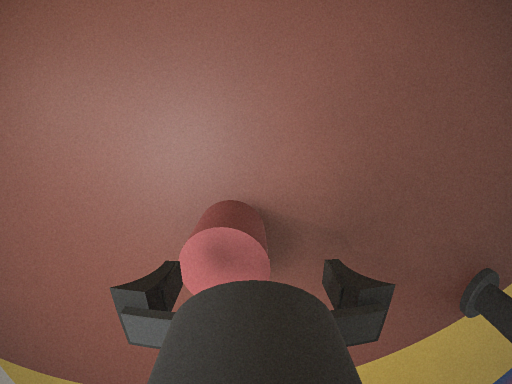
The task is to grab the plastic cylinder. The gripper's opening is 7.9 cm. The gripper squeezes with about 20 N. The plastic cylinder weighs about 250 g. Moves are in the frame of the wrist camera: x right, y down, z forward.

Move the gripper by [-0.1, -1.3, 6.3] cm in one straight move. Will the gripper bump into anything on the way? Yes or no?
Yes

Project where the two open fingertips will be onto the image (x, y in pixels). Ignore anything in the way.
[202, 232] and [301, 231]
